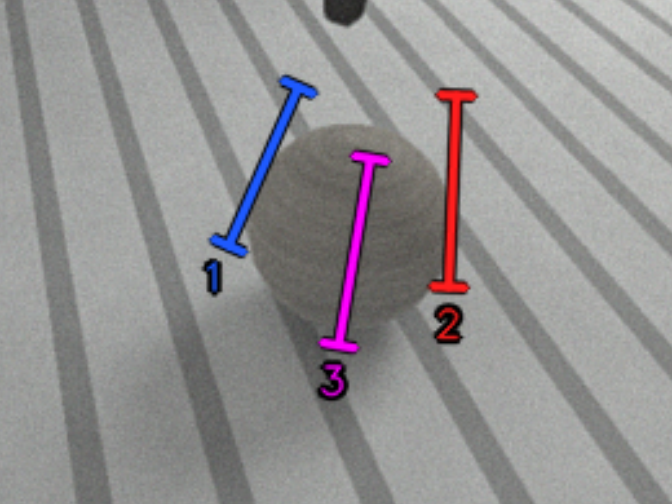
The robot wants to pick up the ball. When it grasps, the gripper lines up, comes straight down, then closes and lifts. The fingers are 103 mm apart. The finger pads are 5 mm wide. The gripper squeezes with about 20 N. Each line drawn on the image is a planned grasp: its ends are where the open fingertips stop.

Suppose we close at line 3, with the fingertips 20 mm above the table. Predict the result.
It's held firmly, and lifts cleanly.
